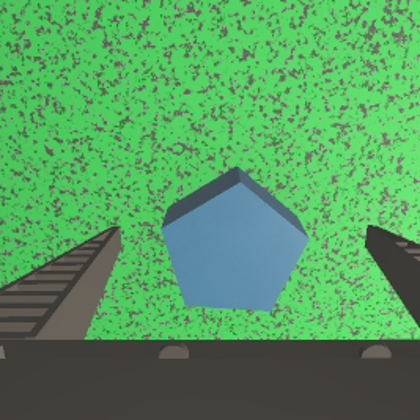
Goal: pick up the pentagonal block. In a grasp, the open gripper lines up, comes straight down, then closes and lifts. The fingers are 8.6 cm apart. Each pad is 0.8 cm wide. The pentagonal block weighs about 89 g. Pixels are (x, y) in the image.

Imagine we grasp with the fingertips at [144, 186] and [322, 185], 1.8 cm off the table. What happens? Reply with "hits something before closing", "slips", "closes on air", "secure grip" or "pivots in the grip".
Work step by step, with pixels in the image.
Way in: clear.
The fingers overlap it by 1.2 cm from their tips.
They meet a corner or a slope.
That's too steep for friction to hold.
Answer: slips
